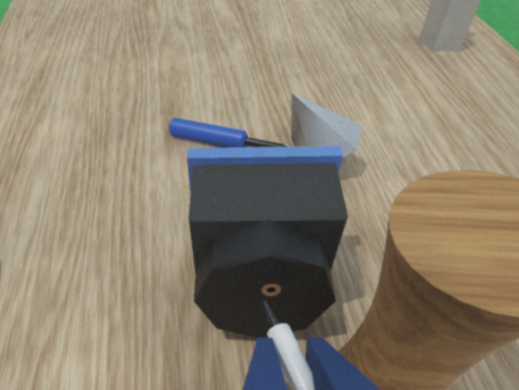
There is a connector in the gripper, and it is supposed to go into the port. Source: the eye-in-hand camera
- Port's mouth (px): [271, 289]
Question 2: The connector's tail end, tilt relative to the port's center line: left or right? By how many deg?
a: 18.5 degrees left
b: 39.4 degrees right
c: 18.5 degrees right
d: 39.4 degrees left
c
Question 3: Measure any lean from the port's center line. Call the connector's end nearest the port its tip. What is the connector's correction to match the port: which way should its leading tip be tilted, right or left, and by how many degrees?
Right, 18.5 degrees
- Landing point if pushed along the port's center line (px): [264, 288]
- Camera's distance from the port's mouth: 16.7 cm
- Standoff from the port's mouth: 7.4 mm
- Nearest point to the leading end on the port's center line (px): [272, 304]
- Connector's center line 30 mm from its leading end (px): [294, 366]
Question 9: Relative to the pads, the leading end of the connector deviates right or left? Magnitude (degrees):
Left, 18.6 degrees
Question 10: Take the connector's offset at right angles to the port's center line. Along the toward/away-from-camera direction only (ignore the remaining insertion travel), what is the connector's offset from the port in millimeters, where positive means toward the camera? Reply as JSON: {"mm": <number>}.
{"mm": 1.6}
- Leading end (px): [264, 302]
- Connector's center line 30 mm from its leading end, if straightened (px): [268, 369]
